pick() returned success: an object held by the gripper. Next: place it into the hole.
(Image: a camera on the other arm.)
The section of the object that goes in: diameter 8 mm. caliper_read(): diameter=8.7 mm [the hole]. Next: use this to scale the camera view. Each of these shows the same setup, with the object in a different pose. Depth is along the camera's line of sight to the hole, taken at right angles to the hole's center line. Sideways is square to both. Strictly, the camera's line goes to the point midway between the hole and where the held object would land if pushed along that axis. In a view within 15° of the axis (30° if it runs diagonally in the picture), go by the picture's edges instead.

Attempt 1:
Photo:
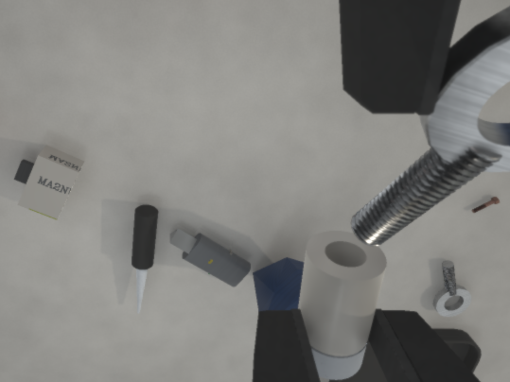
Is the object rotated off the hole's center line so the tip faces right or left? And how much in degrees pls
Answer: 25.7° left

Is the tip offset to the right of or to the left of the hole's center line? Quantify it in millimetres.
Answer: 3.2 mm right
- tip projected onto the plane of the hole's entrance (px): (361, 253)

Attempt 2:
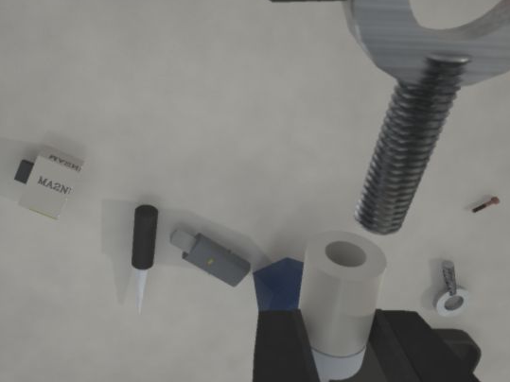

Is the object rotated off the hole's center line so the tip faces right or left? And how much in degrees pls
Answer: 5.5° left

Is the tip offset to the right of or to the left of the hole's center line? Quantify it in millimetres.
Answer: 4.3 mm right
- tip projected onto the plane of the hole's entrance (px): (360, 292)

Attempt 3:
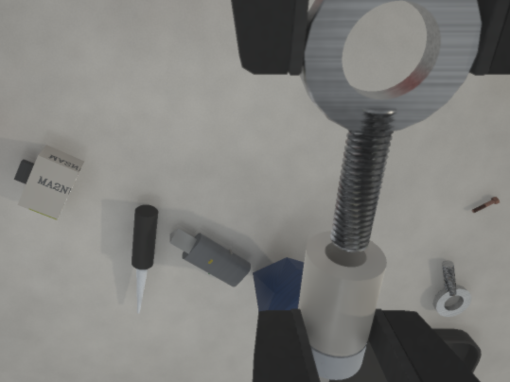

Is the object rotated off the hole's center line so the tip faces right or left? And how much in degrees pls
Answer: 0.0°

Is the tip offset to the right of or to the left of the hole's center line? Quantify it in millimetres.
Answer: 0.2 mm right
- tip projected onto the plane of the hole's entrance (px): (346, 254)

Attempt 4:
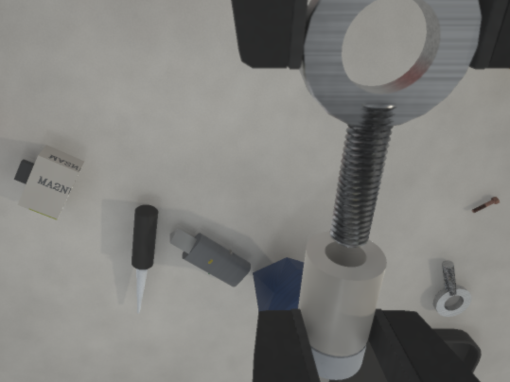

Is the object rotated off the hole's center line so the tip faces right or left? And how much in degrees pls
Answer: 0.0°

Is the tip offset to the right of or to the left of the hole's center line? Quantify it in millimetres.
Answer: 0.0 mm
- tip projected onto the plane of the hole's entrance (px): (345, 253)

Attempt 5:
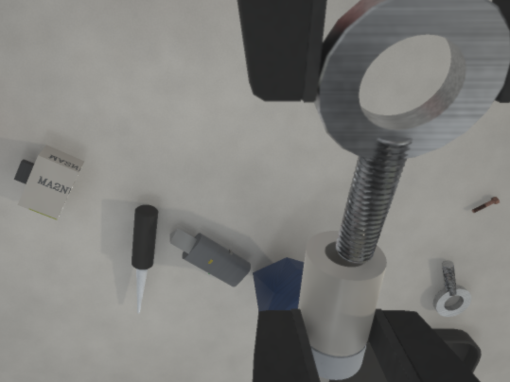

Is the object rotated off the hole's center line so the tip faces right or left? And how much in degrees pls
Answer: 3.5° left

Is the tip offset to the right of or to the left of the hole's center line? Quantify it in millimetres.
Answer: 1.5 mm right
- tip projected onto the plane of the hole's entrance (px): (353, 253)

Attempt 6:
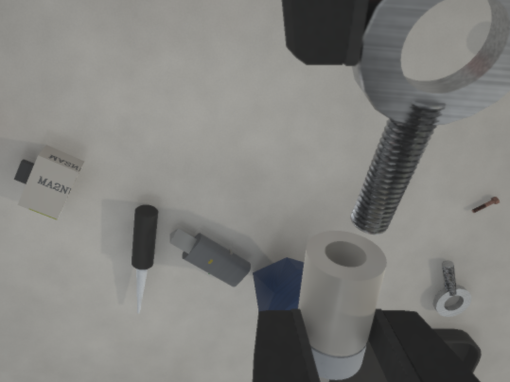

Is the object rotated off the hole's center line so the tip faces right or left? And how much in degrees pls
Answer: 8.1° left

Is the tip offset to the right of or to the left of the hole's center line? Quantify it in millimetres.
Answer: 3.3 mm right
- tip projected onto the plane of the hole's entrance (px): (363, 245)

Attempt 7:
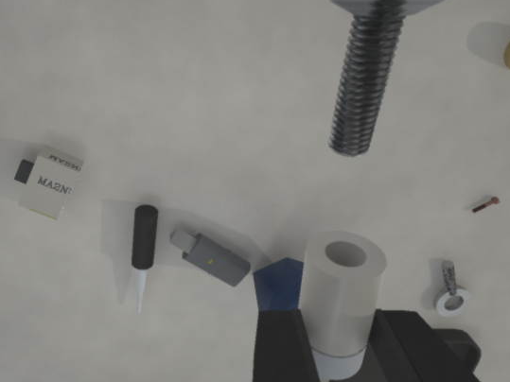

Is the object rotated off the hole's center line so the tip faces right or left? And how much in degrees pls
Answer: 3.3° left

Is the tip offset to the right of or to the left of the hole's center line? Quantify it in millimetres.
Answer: 3.2 mm left
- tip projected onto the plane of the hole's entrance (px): (331, 242)

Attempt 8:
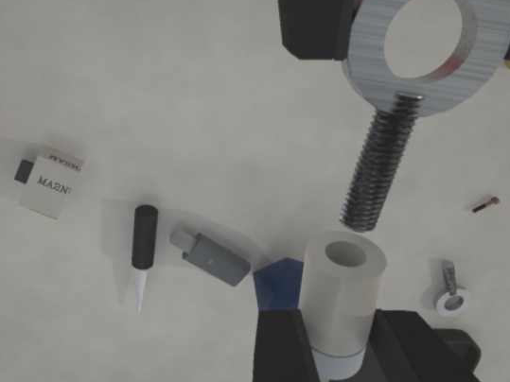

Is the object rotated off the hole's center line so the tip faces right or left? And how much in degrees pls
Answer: 7.5° left

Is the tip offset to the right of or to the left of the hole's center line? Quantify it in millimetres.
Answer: 0.9 mm right
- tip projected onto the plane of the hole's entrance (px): (352, 242)
